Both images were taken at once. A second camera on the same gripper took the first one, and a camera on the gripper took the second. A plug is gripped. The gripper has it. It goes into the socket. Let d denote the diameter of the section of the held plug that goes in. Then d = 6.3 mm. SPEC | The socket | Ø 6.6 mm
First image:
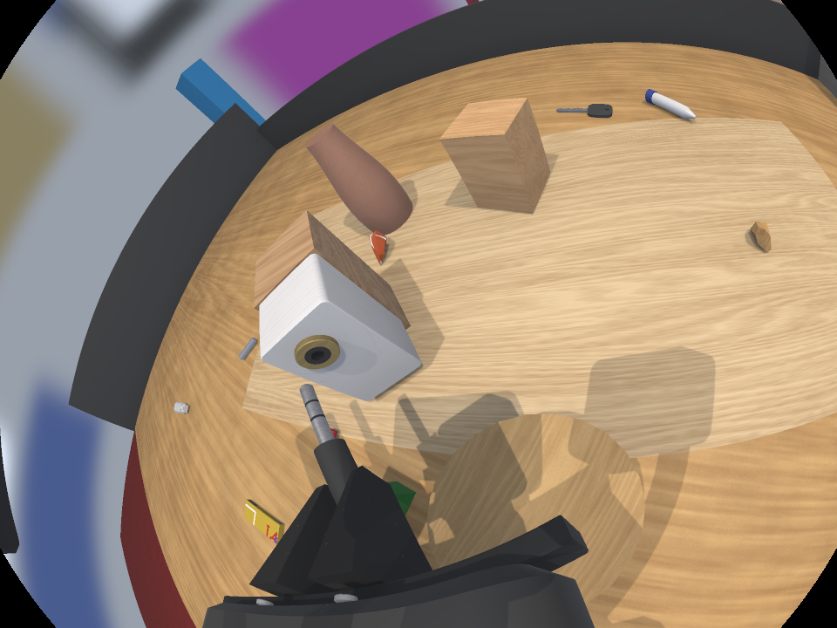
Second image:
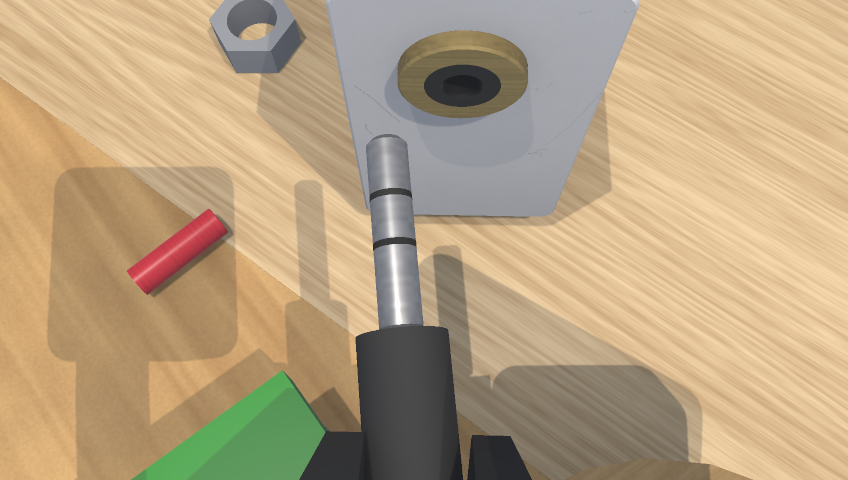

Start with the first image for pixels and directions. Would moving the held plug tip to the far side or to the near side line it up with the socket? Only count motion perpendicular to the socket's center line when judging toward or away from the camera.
near side
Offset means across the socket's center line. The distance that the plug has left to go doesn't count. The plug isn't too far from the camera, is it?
Yes, it is.
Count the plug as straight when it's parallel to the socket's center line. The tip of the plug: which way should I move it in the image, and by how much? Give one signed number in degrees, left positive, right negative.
-8°
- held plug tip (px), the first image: (305, 386)
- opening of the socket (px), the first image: (317, 355)
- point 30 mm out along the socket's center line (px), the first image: (332, 416)
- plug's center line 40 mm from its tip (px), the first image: (339, 469)
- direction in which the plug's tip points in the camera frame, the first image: [-0.50, -0.64, 0.58]
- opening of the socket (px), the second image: (462, 86)
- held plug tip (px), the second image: (386, 140)
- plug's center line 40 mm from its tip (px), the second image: (407, 406)
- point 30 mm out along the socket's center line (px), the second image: (461, 269)
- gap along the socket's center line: 9.1 mm
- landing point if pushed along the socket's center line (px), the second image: (388, 88)
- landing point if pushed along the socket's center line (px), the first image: (302, 370)
